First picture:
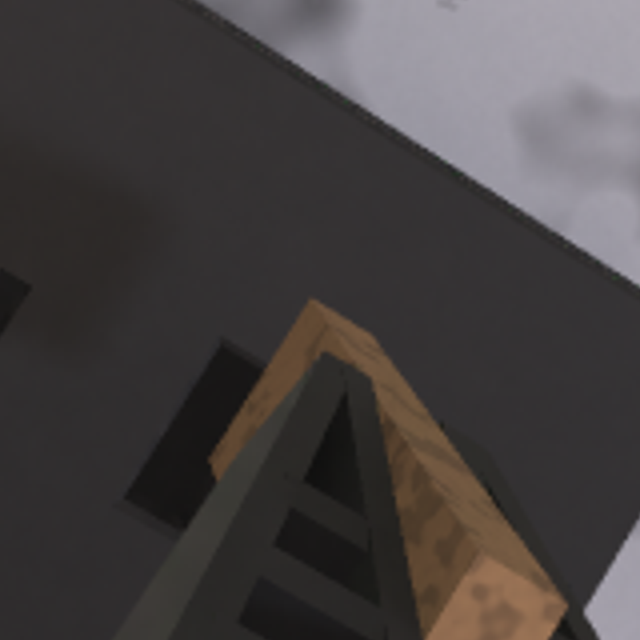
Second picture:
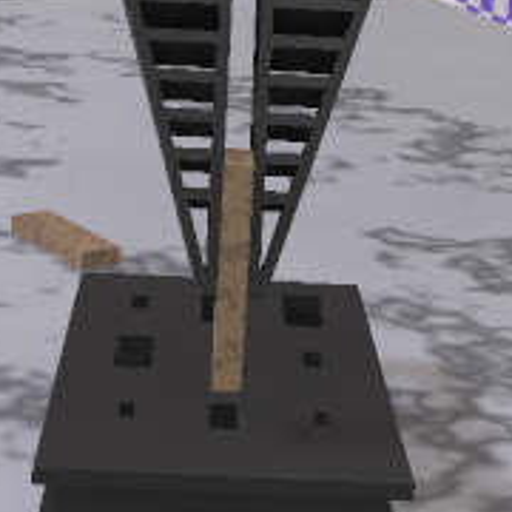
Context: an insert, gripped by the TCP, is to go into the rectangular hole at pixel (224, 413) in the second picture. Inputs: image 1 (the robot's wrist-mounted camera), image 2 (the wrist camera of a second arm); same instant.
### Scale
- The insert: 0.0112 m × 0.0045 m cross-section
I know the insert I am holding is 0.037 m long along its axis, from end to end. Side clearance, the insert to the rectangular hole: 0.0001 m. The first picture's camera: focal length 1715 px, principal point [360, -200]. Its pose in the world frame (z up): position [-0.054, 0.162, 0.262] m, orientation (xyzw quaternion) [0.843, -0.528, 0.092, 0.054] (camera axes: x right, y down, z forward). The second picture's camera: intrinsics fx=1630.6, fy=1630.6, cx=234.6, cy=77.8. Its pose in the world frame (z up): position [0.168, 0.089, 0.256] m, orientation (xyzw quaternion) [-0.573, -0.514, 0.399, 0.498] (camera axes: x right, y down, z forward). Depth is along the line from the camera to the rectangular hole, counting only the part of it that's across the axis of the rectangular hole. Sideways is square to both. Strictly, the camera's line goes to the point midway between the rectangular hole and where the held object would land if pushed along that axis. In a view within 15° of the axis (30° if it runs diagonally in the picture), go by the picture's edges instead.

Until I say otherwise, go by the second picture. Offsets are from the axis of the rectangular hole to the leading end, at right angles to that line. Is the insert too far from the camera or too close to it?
Too close to the camera, by 7.1 mm.
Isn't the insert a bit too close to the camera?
Yes
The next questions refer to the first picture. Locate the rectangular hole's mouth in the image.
[203, 442]
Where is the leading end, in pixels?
[291, 396]
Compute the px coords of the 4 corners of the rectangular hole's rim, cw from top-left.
[221, 347], [282, 383], [185, 537], [123, 501]
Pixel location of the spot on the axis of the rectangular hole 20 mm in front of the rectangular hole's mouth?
[248, 575]
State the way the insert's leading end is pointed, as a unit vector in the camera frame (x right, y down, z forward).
[-0.21, 0.01, 0.98]
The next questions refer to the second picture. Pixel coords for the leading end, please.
[226, 378]
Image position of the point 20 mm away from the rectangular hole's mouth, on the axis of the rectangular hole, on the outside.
[231, 299]
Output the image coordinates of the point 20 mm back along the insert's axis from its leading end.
[232, 259]
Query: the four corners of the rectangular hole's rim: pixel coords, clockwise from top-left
[210, 400], [238, 401], [239, 428], [210, 426]
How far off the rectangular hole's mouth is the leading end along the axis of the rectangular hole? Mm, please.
9.1 mm
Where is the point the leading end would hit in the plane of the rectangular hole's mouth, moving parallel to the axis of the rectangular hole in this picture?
[223, 430]
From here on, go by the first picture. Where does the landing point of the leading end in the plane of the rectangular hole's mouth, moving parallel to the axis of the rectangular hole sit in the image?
[267, 350]
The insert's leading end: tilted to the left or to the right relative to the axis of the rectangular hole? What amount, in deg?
0°
